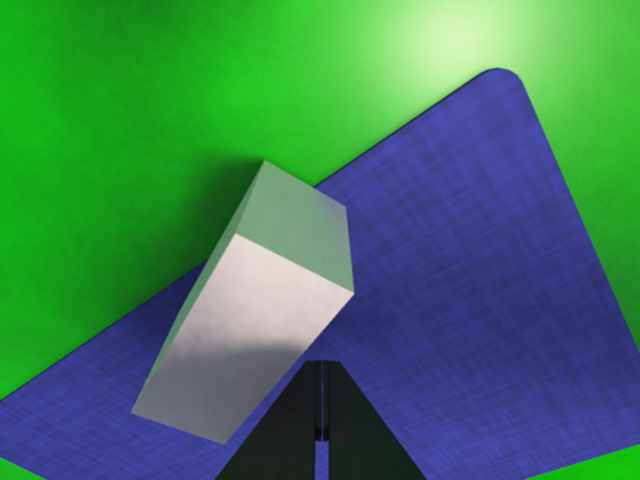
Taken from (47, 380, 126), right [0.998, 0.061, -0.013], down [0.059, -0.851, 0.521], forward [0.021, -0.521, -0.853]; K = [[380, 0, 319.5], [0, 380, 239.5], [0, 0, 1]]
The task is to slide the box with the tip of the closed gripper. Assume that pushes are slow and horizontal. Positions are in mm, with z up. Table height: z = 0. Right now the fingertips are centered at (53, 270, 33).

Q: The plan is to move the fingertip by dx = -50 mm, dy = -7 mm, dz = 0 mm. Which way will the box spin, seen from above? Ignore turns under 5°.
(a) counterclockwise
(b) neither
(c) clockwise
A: c
